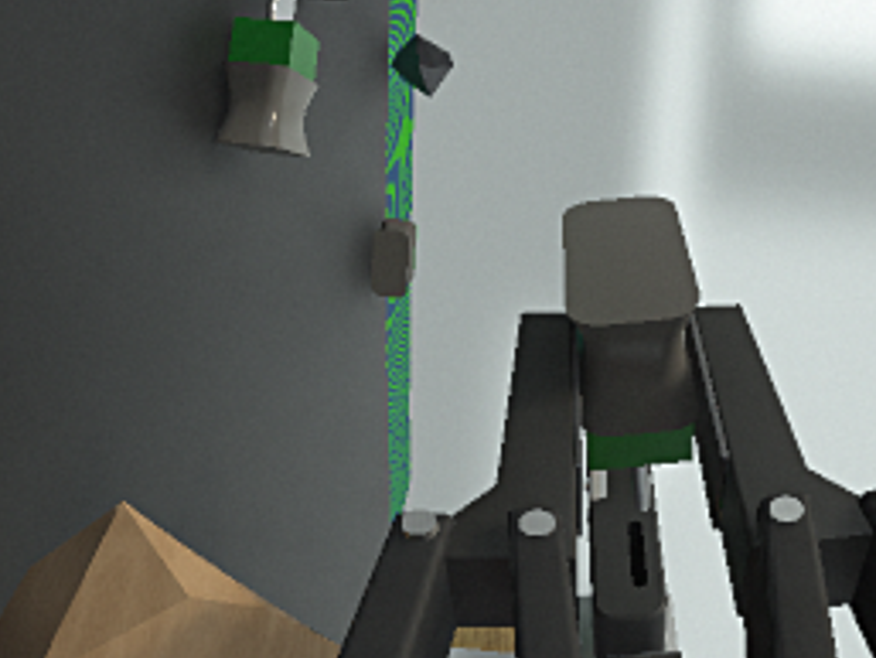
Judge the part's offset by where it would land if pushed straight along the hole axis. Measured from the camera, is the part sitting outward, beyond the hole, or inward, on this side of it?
Outward
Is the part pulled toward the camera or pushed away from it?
pushed
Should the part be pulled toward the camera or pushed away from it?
pulled
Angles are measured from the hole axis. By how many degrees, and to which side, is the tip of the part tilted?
2.2° to the right
